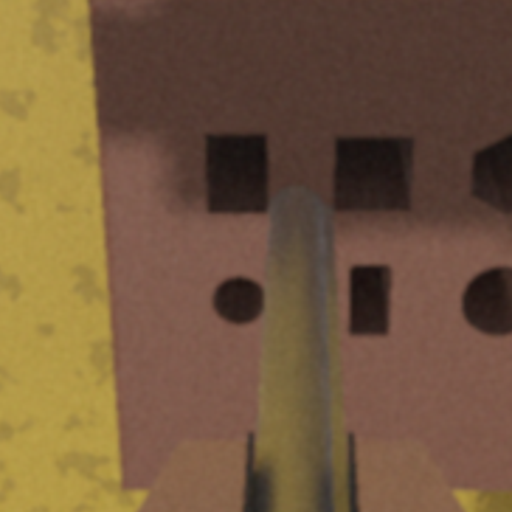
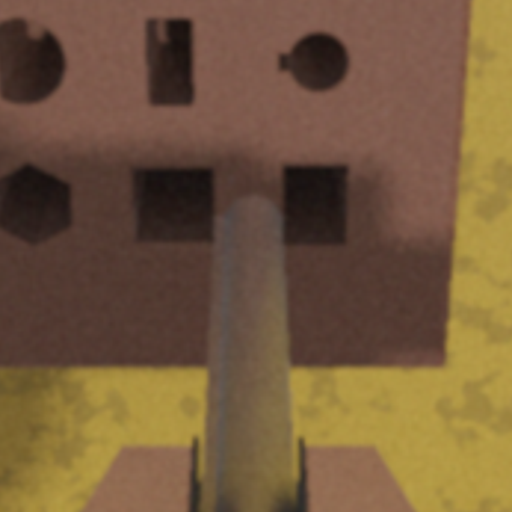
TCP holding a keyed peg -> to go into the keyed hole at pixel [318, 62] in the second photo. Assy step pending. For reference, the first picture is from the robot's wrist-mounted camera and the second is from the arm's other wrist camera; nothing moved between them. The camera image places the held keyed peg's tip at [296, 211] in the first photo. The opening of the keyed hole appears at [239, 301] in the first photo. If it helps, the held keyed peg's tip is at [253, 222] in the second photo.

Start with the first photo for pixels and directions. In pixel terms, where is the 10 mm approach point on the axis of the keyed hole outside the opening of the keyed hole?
[236, 332]
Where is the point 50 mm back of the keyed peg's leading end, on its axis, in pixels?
[295, 396]
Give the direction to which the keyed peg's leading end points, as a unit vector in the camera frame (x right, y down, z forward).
[0.00, -0.46, 0.89]
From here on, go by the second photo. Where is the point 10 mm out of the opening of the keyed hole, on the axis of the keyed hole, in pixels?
[322, 87]
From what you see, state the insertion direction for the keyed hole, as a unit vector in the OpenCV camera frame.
[0.00, -0.46, 0.89]
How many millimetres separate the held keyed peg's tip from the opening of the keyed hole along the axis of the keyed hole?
9.6 mm
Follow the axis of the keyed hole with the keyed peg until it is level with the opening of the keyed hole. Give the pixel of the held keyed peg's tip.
[253, 194]
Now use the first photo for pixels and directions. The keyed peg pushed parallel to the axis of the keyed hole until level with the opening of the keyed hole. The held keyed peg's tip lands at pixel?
[296, 185]
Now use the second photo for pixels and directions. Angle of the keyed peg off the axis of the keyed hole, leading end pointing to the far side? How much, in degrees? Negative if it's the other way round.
0.0
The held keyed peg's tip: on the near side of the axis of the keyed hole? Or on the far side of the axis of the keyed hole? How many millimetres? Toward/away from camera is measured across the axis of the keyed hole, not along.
far side, 18.2 mm
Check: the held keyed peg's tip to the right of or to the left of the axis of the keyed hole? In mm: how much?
left, 10.0 mm
